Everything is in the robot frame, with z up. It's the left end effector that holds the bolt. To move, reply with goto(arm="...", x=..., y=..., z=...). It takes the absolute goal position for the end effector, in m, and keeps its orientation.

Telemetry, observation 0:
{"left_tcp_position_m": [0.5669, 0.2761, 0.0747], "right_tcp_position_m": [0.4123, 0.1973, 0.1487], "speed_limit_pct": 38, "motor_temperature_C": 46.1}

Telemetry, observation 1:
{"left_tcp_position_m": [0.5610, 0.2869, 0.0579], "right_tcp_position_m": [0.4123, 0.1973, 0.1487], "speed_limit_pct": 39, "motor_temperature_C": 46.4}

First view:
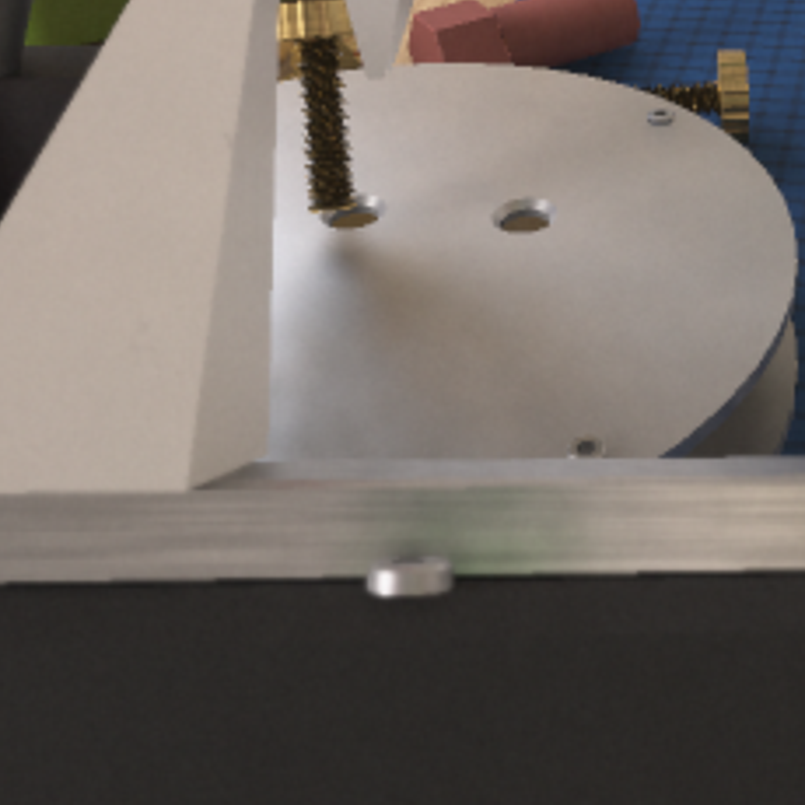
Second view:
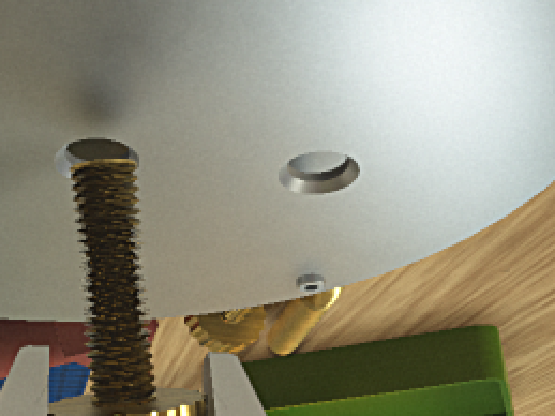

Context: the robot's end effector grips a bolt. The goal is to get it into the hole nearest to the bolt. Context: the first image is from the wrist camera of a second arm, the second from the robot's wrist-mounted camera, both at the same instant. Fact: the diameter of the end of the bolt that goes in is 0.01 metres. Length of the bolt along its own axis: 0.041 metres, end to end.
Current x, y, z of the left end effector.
[0.5610, 0.2869, 0.0579]

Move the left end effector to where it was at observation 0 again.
goto(arm="left", x=0.5669, y=0.2761, z=0.0747)

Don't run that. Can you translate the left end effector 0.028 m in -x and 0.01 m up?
goto(arm="left", x=0.5330, y=0.2869, z=0.0679)
